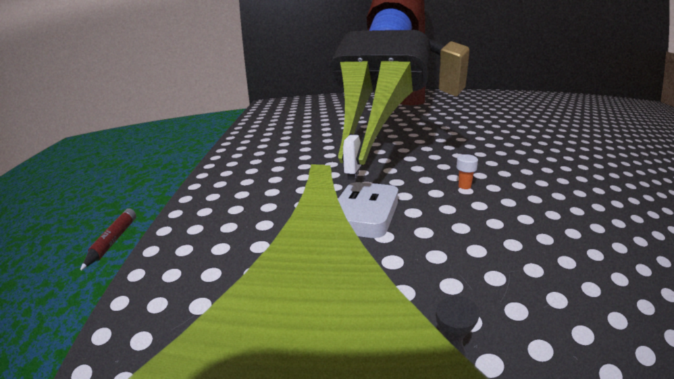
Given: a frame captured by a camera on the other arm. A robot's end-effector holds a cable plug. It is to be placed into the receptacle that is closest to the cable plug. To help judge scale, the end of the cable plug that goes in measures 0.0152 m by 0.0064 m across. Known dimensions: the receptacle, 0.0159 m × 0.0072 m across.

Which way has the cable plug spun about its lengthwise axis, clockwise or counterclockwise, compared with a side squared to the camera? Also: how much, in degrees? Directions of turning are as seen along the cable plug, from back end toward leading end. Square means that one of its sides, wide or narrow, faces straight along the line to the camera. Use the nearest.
Unclear from this view: somewhere between 27.0 degrees clockwise and 1.0 degrees counterclockwise. A closer look or another angle would help.
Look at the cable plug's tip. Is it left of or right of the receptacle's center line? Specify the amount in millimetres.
left, 0.3 mm
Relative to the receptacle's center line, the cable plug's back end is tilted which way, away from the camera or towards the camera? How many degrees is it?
0.0 degrees
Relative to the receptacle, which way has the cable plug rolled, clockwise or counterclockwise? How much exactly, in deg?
Can't tell exactly from this view: probably between 9.0 degrees clockwise and 19.0 degrees counterclockwise. I'd look again from closer, or from another side.
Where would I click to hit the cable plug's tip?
x=353, y=176
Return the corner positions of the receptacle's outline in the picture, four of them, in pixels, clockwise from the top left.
x=352, y=190, x=360, y=191, x=355, y=199, x=347, y=198
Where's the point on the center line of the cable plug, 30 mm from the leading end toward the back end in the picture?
x=351, y=144
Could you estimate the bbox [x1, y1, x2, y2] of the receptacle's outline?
[347, 190, 360, 199]
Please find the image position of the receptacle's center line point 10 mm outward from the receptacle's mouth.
x=353, y=185
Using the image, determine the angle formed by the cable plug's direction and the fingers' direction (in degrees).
60.6 degrees
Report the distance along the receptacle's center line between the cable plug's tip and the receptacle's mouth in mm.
18.5 mm
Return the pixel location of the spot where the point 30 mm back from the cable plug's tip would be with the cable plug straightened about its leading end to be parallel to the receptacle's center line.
x=351, y=144
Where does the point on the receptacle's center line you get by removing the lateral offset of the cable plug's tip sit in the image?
x=353, y=176
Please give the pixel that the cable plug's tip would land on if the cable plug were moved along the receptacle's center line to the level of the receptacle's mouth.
x=353, y=194
